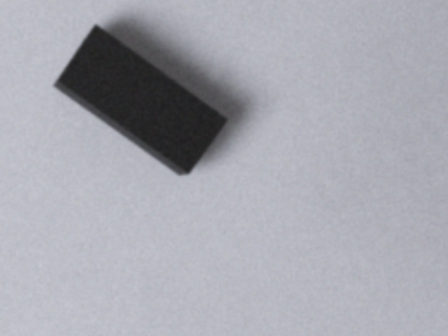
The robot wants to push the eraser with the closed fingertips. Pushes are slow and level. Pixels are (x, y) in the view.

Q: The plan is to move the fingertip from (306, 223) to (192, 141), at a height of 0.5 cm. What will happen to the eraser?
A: It slides along with almost no turn.
